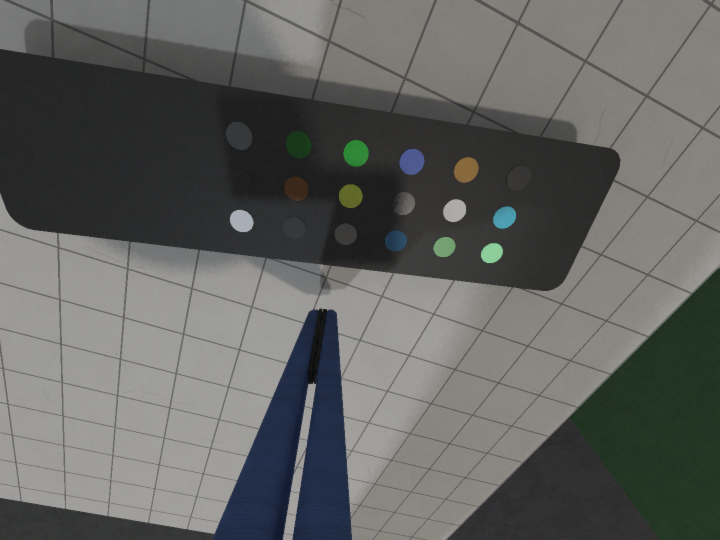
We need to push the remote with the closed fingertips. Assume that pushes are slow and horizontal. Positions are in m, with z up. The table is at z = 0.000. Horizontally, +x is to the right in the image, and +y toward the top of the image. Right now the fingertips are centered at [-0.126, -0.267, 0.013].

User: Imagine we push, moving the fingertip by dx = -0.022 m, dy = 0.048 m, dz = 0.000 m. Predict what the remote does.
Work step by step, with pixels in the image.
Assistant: The push goes from [323, 314] to [242, 184].
In the image, it goes mostly up.
The center of mass is at [313, 184].
The push's line passes left of the center of mass.
Pushing up, left of the center of mass, turns it clockwise.
Answer: It slides, and turns clockwise by about 15° (seen from above).
